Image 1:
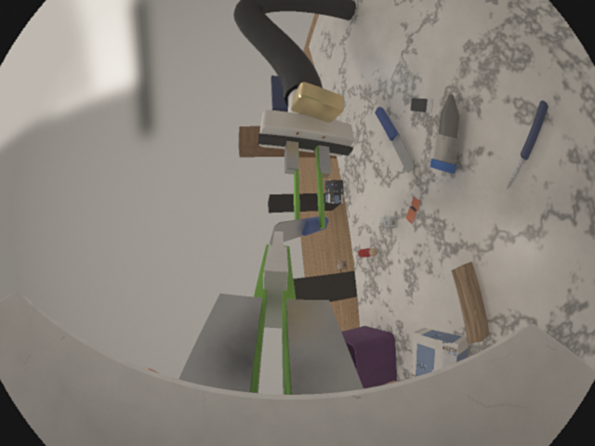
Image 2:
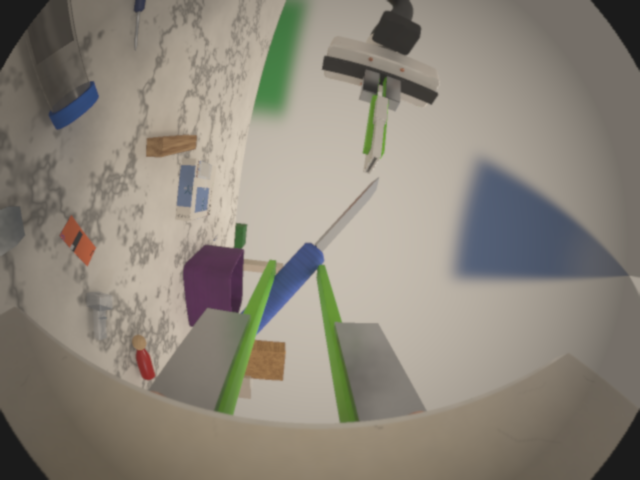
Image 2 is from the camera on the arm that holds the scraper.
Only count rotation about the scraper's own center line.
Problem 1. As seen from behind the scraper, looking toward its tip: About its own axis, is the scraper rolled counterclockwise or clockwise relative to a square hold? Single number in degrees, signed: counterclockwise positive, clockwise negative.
15
